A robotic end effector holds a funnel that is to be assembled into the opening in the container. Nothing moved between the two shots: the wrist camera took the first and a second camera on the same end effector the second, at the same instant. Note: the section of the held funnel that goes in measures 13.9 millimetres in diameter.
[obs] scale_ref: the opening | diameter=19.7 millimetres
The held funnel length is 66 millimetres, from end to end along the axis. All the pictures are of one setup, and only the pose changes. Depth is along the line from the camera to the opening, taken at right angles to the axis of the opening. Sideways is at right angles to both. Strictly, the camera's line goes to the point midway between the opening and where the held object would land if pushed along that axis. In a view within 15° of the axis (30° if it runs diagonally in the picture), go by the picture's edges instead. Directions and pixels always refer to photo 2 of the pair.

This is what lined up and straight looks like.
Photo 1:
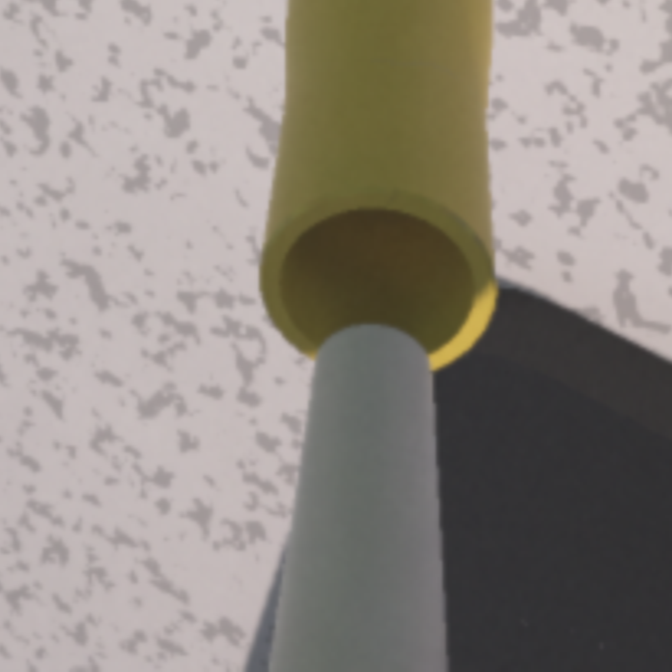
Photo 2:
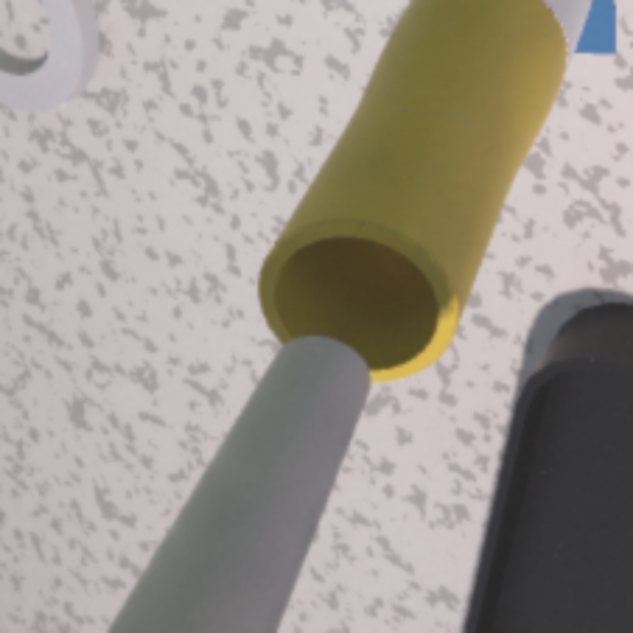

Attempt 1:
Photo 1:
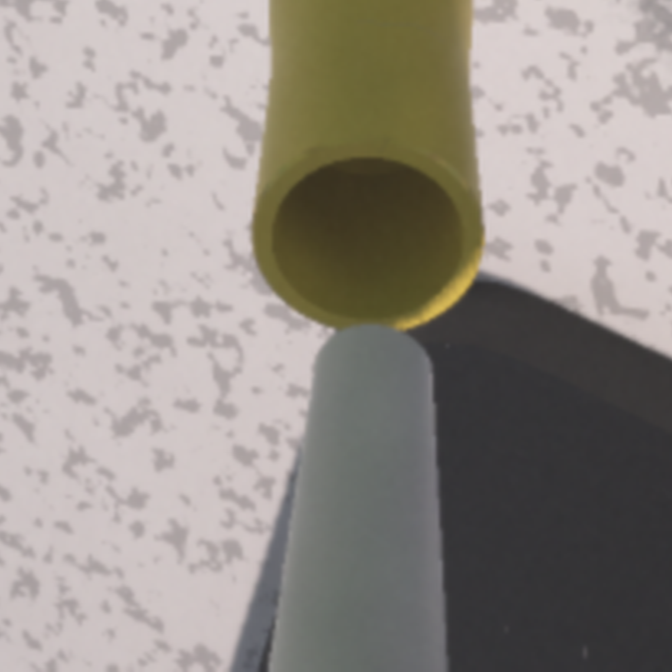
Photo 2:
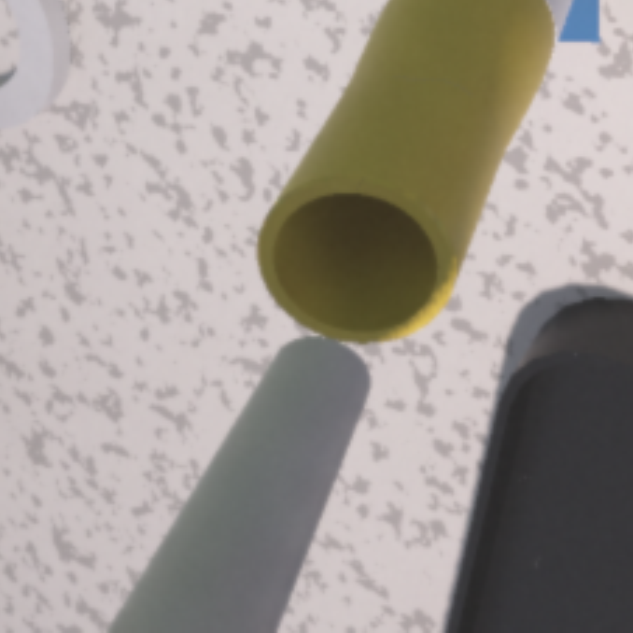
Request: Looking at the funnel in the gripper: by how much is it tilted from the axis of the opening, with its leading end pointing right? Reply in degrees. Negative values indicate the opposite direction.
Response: 1
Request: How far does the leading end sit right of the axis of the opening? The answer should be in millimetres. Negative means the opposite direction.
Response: 2.1
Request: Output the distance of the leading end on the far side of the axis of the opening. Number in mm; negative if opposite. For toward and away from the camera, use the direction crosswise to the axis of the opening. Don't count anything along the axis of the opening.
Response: 2.9
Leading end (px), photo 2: (321, 376)
